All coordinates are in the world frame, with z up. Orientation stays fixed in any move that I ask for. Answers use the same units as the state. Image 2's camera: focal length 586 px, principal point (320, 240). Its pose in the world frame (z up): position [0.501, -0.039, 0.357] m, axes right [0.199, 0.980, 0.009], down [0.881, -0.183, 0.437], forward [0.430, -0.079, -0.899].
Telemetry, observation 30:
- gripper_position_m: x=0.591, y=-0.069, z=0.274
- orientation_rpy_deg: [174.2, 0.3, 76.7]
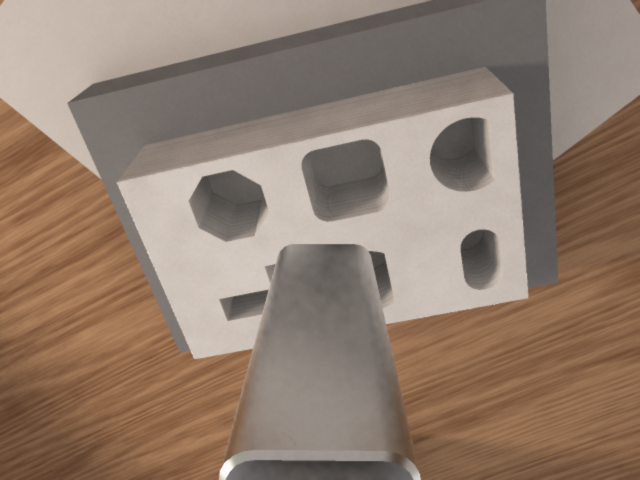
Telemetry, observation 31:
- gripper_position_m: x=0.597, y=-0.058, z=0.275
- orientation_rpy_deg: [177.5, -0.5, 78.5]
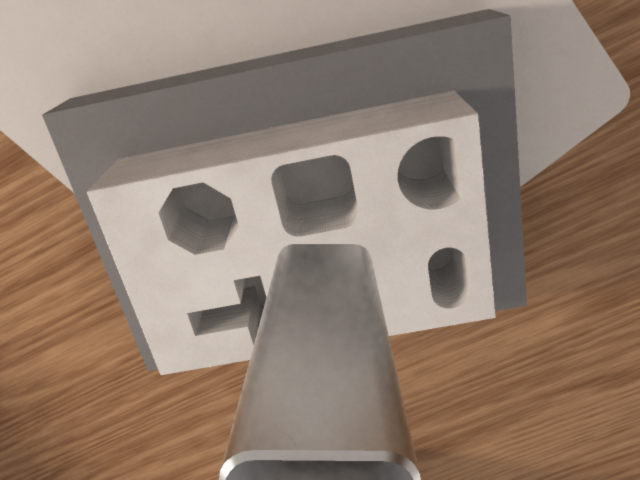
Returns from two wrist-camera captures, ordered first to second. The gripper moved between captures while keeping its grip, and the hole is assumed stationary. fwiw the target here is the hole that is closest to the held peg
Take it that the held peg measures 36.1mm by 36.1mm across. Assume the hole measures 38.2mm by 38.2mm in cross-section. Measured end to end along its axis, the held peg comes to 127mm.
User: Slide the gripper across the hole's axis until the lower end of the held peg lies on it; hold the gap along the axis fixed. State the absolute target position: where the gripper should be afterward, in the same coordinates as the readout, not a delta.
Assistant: x=0.585, y=-0.059, z=0.275
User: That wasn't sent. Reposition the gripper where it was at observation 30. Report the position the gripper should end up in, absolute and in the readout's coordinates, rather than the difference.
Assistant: x=0.591, y=-0.069, z=0.274
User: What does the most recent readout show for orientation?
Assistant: [177.5, -0.5, 78.5]
